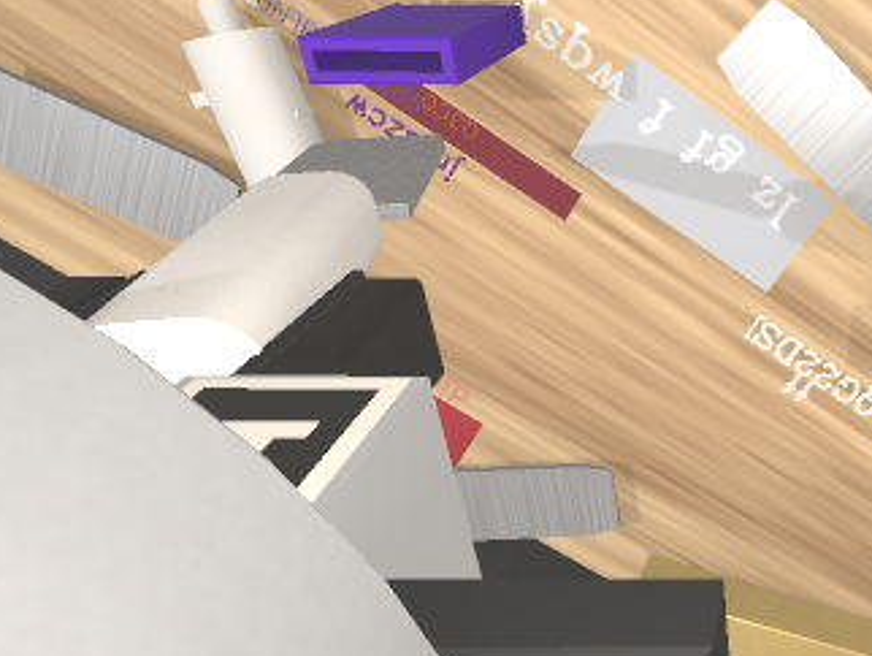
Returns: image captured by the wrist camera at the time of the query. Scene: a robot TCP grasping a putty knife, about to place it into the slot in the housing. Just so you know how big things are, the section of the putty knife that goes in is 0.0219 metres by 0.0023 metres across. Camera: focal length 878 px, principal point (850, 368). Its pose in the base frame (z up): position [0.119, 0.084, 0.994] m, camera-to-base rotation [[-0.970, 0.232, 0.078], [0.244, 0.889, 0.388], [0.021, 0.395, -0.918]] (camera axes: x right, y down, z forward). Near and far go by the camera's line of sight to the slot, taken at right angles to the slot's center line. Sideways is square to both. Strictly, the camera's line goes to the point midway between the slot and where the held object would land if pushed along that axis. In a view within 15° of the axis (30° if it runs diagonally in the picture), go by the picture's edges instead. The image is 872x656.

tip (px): (387, 139)
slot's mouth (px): (378, 61)
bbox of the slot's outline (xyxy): [311, 50, 444, 72]
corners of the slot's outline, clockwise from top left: (311, 50), (439, 51), (444, 72), (317, 71)
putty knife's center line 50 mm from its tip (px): (329, 207)
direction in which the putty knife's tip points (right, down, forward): [-0.29, -0.42, 0.86]
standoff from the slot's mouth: 3.1 mm
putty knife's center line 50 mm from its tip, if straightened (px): (232, 238)
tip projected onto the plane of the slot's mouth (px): (393, 135)
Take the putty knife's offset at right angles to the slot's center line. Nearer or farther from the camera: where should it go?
nearer
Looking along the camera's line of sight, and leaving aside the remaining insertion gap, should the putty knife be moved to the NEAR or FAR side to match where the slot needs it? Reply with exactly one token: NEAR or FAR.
NEAR
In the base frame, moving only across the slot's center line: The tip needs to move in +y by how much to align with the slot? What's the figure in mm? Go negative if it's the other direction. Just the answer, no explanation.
-13.1
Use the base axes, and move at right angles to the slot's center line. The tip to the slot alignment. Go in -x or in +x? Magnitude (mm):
-x, 4.0 mm
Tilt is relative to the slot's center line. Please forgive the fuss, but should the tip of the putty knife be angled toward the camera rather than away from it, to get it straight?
Yes
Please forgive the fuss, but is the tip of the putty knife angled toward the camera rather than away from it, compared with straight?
No
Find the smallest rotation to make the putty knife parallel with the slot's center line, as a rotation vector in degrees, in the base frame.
[0, 16, -2]
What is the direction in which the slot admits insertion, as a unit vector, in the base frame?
[-0.03, -0.12, -0.99]
